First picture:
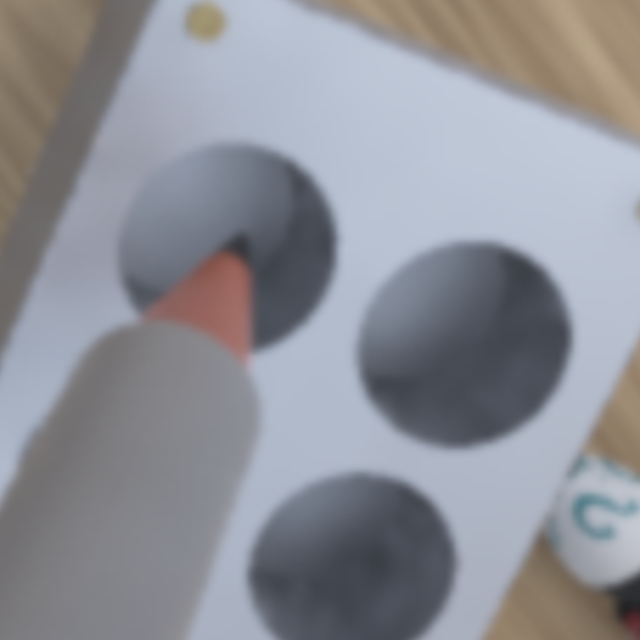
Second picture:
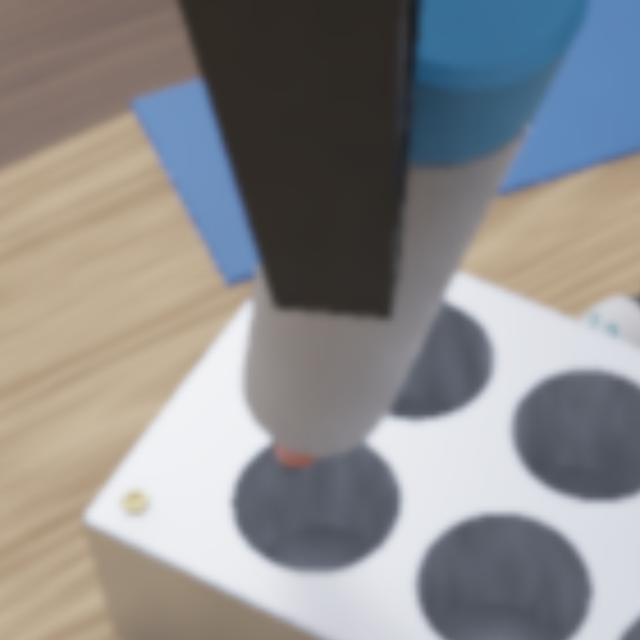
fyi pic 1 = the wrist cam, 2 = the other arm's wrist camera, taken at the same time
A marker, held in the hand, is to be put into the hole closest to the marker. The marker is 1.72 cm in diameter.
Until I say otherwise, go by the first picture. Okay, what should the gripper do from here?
Tilt the marker's rear end 19 degrees to the right and 9 degrees toward the top of the picture, pivoting on its leading end. Move the marker 3 mm toward the bottom of the picture. Then push it straight in.
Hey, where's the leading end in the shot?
(241, 240)
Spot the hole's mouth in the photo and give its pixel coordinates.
(228, 252)
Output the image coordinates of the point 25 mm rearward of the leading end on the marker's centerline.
(192, 345)
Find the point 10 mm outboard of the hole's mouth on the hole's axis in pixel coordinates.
(244, 276)
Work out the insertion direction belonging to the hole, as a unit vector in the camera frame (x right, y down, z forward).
[-0.05, -0.29, 0.95]
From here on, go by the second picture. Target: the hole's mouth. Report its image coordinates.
(316, 499)
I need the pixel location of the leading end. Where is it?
(290, 466)
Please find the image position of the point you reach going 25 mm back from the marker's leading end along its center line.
(307, 413)
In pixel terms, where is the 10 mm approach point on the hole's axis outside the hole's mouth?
(314, 457)
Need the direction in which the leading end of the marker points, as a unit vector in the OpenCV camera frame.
[-0.18, 0.17, 0.97]
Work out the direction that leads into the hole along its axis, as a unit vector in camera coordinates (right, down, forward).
[-0.04, 0.51, 0.86]
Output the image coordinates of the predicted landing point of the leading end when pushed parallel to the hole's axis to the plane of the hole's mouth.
(293, 498)
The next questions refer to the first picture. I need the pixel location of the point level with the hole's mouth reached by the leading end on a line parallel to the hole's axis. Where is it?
(228, 223)
